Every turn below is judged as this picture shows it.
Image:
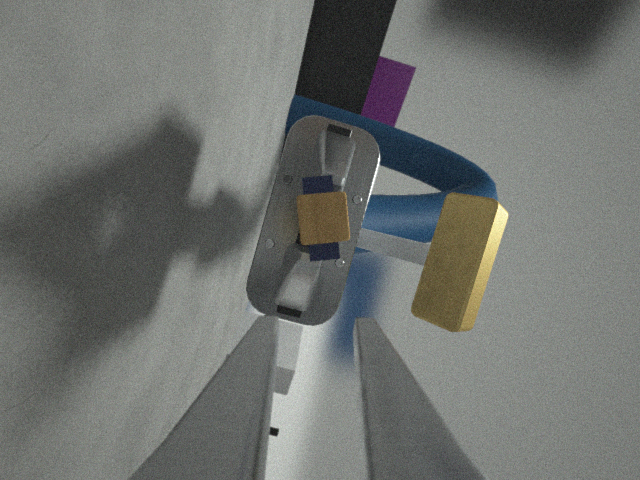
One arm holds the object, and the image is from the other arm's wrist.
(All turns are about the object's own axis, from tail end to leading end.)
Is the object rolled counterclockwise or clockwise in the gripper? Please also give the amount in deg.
Counterclockwise, 21.3°
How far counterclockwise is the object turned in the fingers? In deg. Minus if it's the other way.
21.3
